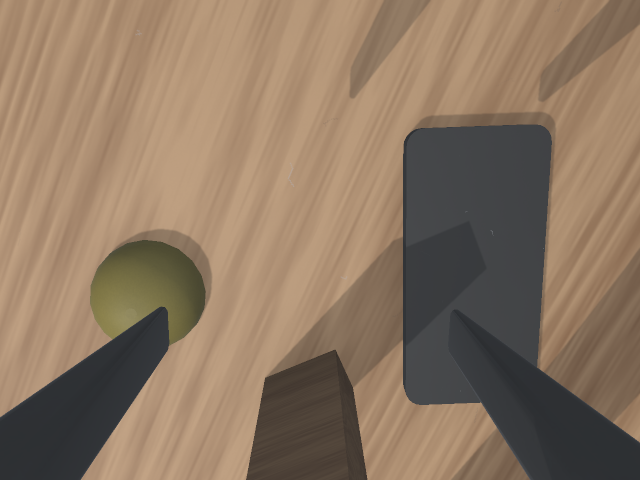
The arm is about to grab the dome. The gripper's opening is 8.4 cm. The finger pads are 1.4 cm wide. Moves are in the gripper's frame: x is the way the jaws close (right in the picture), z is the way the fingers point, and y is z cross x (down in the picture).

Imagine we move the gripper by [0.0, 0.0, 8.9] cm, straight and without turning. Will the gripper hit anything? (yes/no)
no

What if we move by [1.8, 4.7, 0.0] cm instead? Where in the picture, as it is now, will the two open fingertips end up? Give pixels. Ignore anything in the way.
[232, 465] and [494, 466]

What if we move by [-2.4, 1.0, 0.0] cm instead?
[91, 357] and [369, 359]
